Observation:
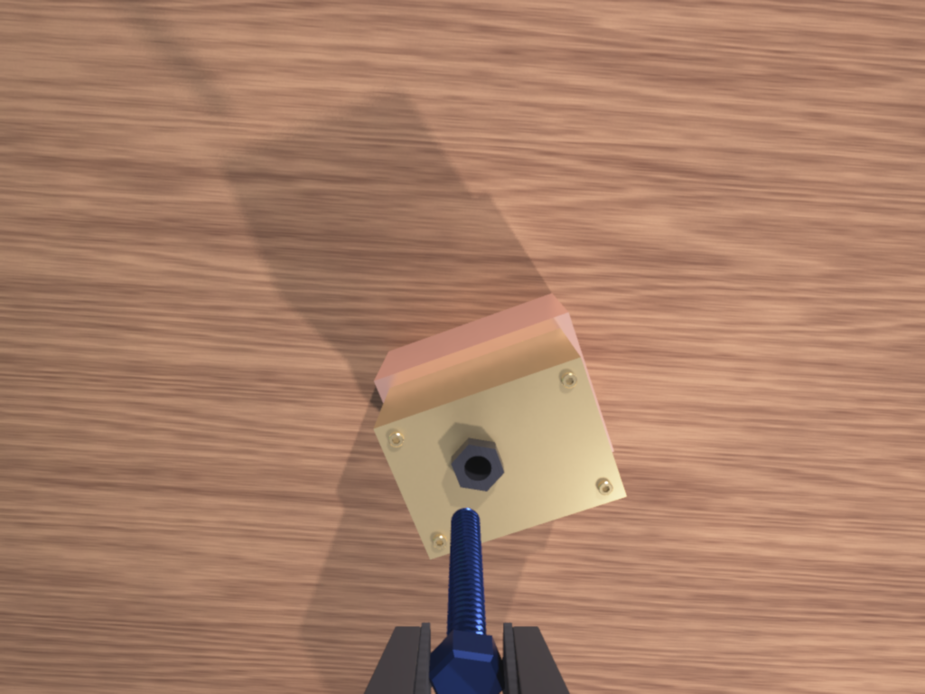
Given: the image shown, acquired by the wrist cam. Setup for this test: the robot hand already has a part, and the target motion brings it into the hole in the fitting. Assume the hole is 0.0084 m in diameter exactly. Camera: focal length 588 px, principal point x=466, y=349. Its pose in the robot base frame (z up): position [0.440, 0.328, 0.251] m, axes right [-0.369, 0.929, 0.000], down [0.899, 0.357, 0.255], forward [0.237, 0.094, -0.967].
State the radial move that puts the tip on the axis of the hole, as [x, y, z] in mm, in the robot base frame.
[-4.3, 2.3, 0.0]
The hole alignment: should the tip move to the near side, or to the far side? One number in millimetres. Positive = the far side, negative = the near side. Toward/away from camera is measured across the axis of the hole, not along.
-3.1
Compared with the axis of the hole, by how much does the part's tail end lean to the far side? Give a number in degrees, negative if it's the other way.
0
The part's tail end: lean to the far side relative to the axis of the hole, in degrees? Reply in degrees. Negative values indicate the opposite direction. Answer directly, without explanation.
0
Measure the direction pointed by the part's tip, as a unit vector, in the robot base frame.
[0.00, -0.01, -1.00]
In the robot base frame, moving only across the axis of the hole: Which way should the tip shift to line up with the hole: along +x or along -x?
-x
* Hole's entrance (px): x=477, y=468
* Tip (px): x=465, y=520
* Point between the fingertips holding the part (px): x=466, y=653
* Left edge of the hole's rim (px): x=464, y=468
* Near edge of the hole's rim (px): x=477, y=455
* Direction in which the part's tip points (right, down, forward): [-0.01, -0.26, 0.97]
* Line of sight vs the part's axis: 31°
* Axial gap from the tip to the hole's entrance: 24.2 mm
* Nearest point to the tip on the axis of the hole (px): x=479, y=509
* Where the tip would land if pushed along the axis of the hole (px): x=465, y=477
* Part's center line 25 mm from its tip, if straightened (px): x=465, y=579
